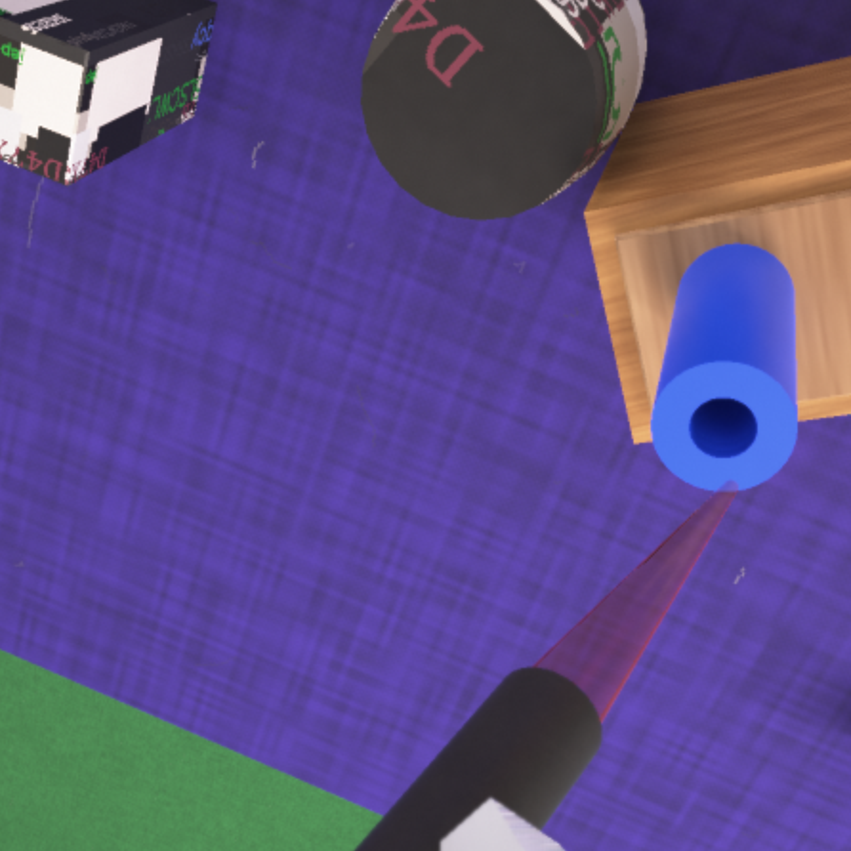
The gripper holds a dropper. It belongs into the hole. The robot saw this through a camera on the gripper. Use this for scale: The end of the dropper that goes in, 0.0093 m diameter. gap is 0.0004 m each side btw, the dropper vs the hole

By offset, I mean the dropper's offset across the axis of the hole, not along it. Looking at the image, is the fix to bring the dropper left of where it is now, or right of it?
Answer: The fix is to bring it left.

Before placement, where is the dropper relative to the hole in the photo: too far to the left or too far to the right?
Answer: It's too far to the right.

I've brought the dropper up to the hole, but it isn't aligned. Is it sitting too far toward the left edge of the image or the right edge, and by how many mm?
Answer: The right edge, 1.9 mm

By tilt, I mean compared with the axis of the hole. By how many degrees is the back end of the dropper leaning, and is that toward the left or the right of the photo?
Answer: 17°, toward the left.

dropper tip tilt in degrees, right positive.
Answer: 17

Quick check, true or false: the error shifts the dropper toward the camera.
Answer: True

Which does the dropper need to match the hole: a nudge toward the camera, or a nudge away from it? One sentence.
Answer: It needs a nudge away from the camera.

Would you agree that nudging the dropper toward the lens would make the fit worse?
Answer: Yes
